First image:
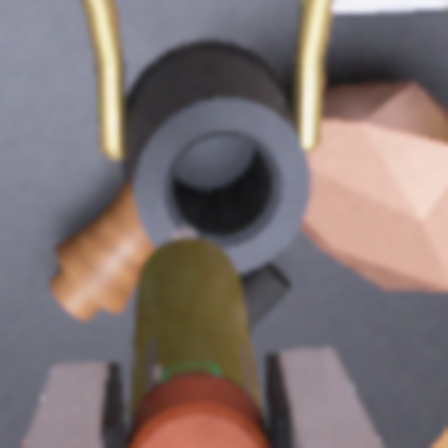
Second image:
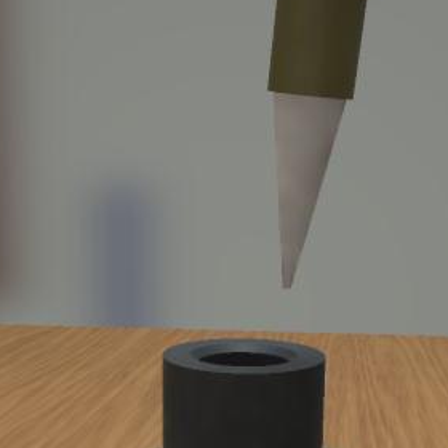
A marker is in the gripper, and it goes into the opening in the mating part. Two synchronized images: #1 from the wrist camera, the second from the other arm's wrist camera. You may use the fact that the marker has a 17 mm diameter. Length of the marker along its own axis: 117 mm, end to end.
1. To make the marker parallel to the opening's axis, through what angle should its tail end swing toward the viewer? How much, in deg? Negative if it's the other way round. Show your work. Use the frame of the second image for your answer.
If it were straight, the marker would be seen about 83° from end-on
It's seen about 73° from end-on
Its tail end leans 83 - 73 = 10° toward the viewer, so its leading end points away from the viewer
Final answer: -10
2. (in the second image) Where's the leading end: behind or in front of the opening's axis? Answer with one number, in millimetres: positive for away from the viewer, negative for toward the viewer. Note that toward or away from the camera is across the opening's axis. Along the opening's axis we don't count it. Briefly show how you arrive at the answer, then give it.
The second image: leading end at [286, 287], opening at [244, 354]
The first image: leading end at [184, 230], opening at [223, 191]
Let g be the gap along the axis, d the offset away from the second image's camera, and s the offset to the right in the second image
s ≈ 8.9 mm
In the second image it looks 14.3 mm out along the axis: 0.98 g + 0.21 d - 0.01 s = 14.3
In the first image it looks 4.5 mm out along the axis: 0.39 g + 0.87 d - 0.31 s = 4.5
Solving: g = 14.3 mm, d = 1.9 mm
Final answer: 1.9
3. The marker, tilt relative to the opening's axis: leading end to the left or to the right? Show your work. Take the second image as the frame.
Leading end at [286, 287]
50 mm back along its center line: [316, 40]
If it were straight, that would be at [292, 44]
The difference has a component of 22.1 px to the right
At about 5.05 px/mm, that's 22.1 / 5.05 = 4.4 mm
Its tail end leans asin(4.4 / 50) = 5° that way, so its leading end points to the left
Final answer: left
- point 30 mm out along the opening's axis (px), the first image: [243, 256]
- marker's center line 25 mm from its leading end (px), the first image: [186, 266]
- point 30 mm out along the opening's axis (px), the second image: [246, 213]
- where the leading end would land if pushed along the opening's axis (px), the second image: [285, 352]
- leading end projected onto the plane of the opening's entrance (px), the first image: [177, 200]
